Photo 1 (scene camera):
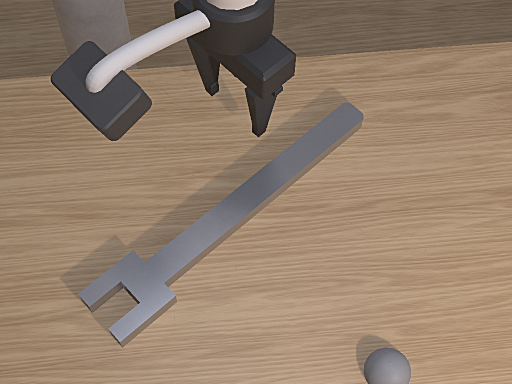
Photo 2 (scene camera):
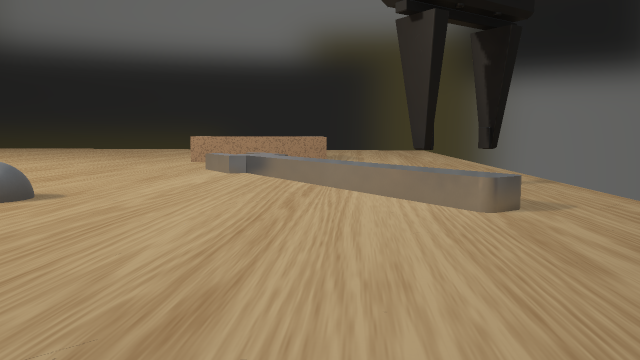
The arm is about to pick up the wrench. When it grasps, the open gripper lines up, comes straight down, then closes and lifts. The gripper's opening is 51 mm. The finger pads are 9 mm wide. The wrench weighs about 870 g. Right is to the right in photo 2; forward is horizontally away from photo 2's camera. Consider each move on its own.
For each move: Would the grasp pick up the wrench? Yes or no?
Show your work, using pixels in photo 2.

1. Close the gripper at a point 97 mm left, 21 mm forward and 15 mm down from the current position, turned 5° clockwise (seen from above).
Open fingertips: (267, 172) and (335, 169)
Their height above the table: 6 mm
Way in: clear.
The fingers overlap it by 8 mm from their tips.
Width at the pads: 24 mm
Once gripped, the pads press on it head-on.
Weight: about 870 g
Center of mass: (307, 169), 2 mm horizontally from the middle of where it's gripped
The pads can hold that.
Answer: Yes

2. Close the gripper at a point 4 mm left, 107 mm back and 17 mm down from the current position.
Open fingertips: (481, 204) and (557, 195)
Their height above the table: 5 mm
Way in: clear.
The fingers overlap it by 9 mm from their tips.
They meet a corner or a slope.
That's too steep for friction to hold.
Answer: No

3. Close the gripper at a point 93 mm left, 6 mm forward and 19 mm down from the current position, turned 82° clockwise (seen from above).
Open fingertips: (285, 175) and (336, 181)
Their height above the table: 3 mm
Way in: a finger hits the wrench at (288, 159).
Answer: No

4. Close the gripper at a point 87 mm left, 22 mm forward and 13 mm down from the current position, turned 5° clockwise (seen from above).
Open fingertips: (283, 168) and (350, 166)
Their height above the table: 9 mm
Way in: clear.
The fingers overlap it by 5 mm from their tips.
Width at the pads: 24 mm
Once gripped, the pads press on it about 5° from head-on.
Weight: about 870 g
Center of mass: (307, 169), 6 mm horizontally from the middle of where it's gripped
The pads can hold that.
Answer: Yes

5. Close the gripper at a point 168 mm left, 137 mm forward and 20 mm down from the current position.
Open fingertips: (203, 166) and (255, 165)
Their height above the table: 2 mm
Way in: a finger hits the wrench at (258, 152).
Answer: No
